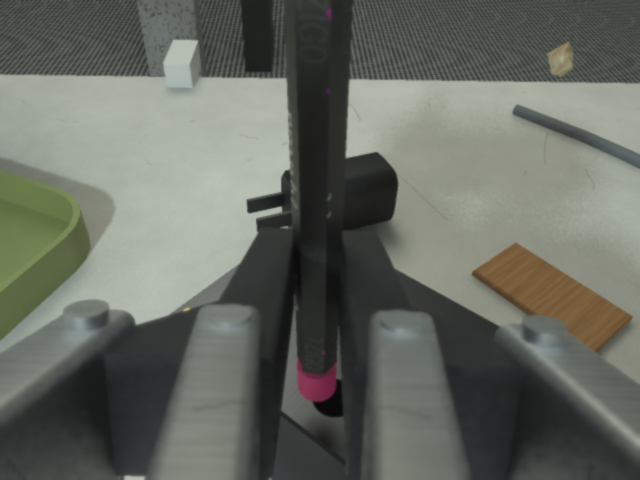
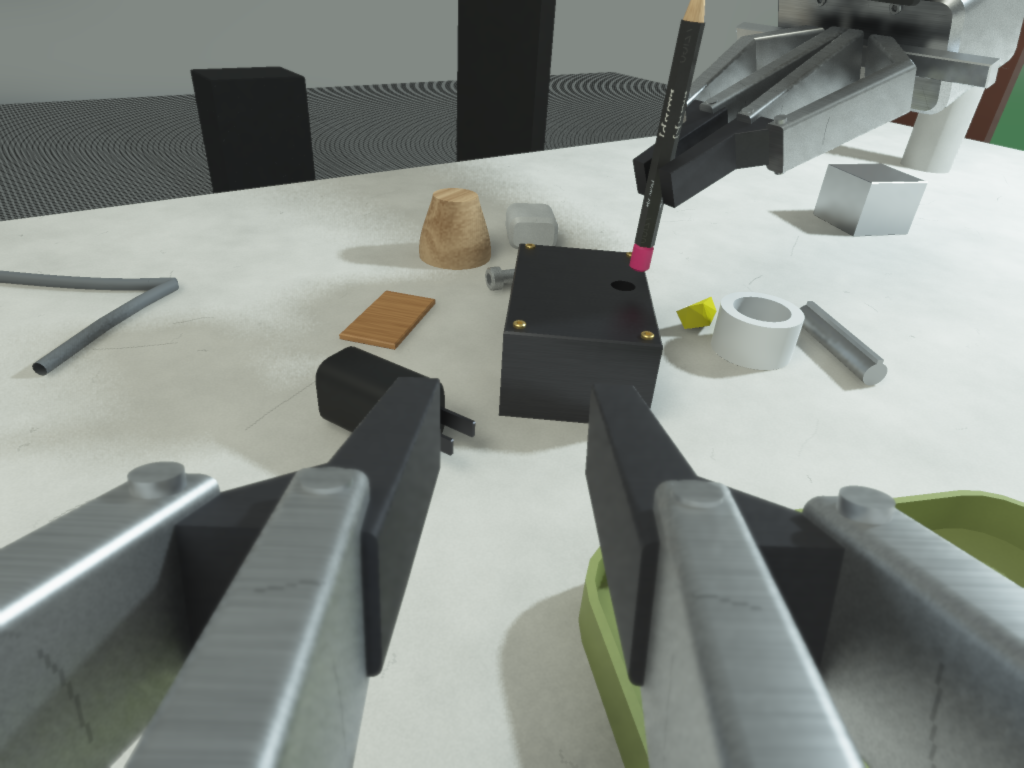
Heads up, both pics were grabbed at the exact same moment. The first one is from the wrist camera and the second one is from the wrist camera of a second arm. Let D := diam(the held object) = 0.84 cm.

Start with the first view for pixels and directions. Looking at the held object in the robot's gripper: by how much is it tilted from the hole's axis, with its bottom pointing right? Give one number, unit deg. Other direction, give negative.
+1

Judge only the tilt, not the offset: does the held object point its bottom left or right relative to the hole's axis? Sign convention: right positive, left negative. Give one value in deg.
+1

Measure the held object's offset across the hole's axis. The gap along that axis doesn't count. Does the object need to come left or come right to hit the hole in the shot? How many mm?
Right, 4 mm

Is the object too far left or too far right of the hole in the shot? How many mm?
Left, 4 mm

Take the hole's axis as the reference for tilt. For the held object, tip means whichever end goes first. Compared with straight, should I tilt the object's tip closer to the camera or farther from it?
Closer to the camera.

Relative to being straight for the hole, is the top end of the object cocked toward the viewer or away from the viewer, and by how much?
Toward the viewer, 2°

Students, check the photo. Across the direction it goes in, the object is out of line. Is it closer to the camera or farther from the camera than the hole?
Closer

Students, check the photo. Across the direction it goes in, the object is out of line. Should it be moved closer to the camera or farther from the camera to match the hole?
Farther
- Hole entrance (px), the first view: (334, 397)
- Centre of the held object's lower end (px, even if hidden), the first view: (316, 387)
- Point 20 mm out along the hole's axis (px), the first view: (338, 344)
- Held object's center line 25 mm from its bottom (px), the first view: (317, 315)
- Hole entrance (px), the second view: (623, 285)
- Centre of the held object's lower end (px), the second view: (638, 268)
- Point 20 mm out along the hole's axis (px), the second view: (630, 240)
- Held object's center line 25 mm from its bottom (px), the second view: (651, 209)
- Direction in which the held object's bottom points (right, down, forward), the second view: [-0.11, 0.83, 0.54]
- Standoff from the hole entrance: 9 mm
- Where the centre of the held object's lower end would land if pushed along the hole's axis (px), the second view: (635, 288)
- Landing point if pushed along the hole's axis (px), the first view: (315, 409)

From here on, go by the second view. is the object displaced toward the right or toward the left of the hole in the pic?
toward the right

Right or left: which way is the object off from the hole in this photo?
It's off to the right.

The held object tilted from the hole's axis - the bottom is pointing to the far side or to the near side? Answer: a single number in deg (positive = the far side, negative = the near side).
-1
